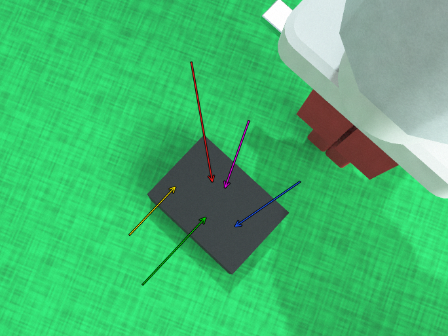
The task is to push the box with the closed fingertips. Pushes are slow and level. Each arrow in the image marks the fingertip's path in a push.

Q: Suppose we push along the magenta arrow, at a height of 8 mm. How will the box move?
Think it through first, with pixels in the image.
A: The push goes from (248, 121) to (225, 187).
In the image, it goes mostly down.
The center of mass is at (216, 206).
The push's line passes through the center of mass.
Pushing down, through the center of mass, slides it with almost no turn.
Answer: It slides along with almost no turn.
